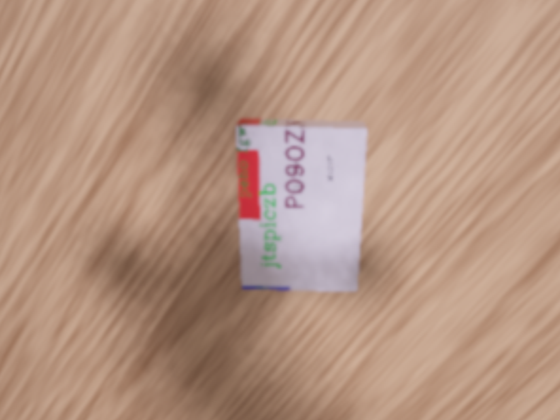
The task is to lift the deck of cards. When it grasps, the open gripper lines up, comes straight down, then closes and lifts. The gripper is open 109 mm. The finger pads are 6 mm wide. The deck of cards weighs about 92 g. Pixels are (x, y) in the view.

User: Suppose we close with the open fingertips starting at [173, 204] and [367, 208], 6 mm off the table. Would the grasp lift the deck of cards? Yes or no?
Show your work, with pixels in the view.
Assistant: Way in: clear.
The fingers overlap it by 13 mm from their tips.
Width at the pads: 66 mm
Once gripped, the pads press on it head-on.
Weight: about 92 g
Center of mass: [301, 208], 1 mm horizontally from the middle of where it's gripped
The pads can hold that.
Answer: Yes
